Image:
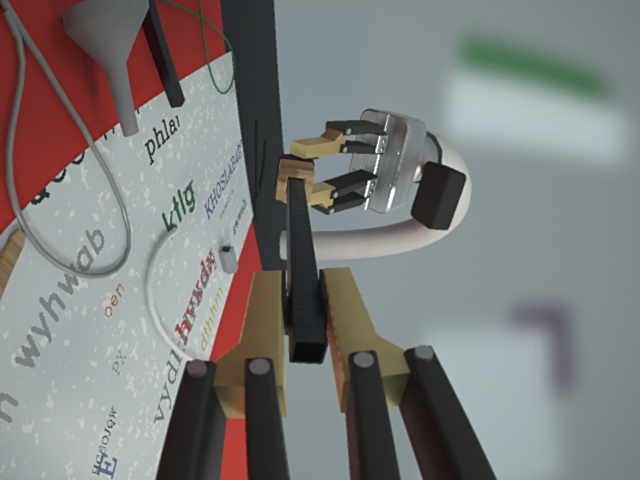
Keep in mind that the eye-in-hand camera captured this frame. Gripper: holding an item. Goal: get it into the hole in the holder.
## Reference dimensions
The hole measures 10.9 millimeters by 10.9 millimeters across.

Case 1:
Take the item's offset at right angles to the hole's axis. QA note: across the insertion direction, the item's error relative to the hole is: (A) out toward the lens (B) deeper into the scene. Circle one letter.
A

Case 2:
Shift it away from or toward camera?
Away

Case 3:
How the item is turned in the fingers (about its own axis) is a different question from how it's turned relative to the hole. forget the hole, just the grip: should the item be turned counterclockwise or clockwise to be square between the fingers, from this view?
counterclockwise

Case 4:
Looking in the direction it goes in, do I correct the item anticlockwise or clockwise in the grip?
anticlockwise

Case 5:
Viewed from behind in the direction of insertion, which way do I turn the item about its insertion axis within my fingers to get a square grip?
Anticlockwise
